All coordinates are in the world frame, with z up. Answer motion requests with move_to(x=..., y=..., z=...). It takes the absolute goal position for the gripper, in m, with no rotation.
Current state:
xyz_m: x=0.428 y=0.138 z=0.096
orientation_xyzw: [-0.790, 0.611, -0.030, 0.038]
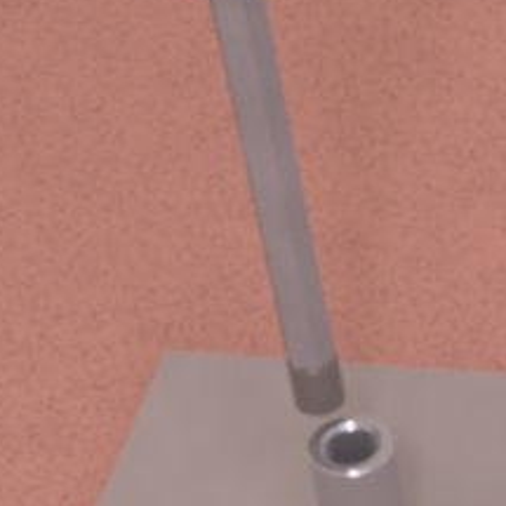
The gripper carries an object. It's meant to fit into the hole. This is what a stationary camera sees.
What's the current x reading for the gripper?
0.428 m
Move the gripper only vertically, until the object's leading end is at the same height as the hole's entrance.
move_to(x=0.428, y=0.138, z=0.093)
